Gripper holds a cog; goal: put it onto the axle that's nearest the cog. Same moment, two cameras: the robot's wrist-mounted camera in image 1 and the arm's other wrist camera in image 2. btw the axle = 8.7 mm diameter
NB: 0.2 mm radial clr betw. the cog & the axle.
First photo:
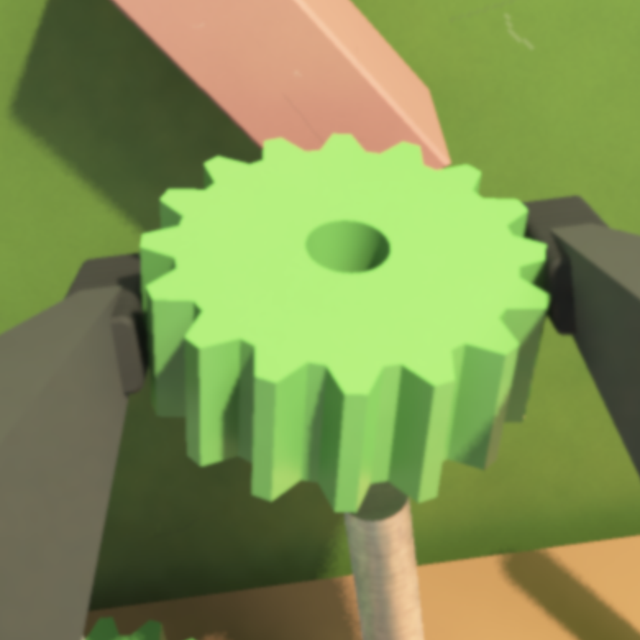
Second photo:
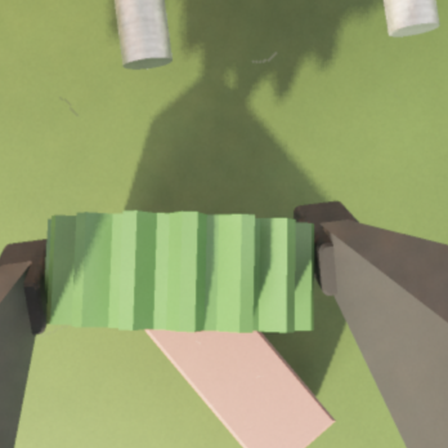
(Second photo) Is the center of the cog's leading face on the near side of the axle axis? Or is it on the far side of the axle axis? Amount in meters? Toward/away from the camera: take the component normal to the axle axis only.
near side, 0.0055 m
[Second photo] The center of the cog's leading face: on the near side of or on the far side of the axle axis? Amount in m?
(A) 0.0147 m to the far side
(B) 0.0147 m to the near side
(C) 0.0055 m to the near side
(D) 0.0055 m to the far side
C
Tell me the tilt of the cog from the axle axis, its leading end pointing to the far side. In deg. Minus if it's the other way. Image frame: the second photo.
4
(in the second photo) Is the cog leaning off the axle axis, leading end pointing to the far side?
yes
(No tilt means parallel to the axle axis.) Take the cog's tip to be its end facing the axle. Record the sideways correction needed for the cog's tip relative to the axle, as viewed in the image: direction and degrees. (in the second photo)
Left, 9°
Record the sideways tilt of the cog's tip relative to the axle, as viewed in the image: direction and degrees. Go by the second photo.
Right, 9°
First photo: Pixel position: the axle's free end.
(375,495)
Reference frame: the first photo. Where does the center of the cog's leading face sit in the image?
(339,358)
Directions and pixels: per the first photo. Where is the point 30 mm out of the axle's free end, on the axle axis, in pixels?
(352,316)
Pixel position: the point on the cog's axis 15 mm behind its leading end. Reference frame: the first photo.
(347,256)
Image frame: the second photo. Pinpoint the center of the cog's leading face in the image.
(181,223)
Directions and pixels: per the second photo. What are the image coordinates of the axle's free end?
(147,63)
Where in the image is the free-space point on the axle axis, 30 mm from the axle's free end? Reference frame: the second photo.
(169,234)
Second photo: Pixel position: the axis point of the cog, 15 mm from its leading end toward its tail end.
(179,315)
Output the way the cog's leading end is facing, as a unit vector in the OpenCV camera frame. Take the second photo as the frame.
[0.03, -0.99, 0.13]
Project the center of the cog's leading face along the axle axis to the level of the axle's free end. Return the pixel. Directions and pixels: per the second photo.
(159,54)
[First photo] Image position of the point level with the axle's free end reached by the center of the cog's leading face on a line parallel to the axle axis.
(362,530)
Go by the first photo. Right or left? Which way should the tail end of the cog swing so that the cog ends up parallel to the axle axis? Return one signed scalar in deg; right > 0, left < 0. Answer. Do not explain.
-9
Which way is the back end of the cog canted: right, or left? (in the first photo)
It's canted right.
